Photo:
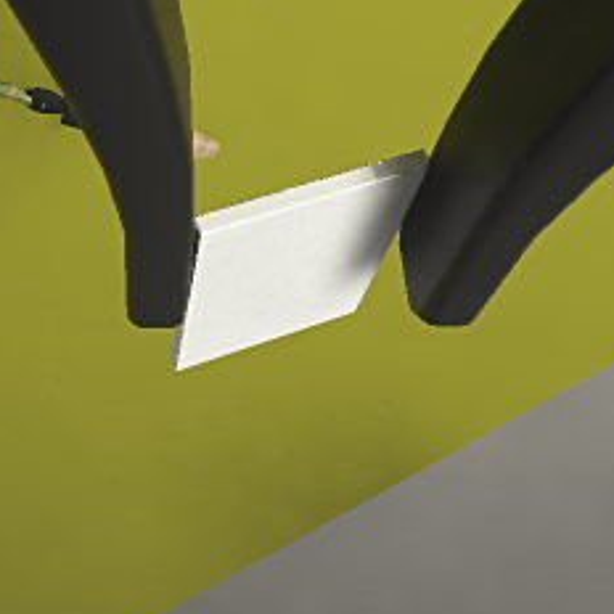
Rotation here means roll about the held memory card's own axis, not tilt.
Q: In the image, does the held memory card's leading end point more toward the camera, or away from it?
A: away
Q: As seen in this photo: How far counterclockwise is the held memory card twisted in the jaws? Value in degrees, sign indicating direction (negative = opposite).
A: 20.0
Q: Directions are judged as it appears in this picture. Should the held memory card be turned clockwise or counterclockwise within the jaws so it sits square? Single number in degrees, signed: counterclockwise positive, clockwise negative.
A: -20.0
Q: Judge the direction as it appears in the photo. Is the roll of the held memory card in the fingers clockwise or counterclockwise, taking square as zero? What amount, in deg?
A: 20.0 degrees counterclockwise
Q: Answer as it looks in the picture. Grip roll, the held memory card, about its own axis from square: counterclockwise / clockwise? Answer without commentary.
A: counterclockwise
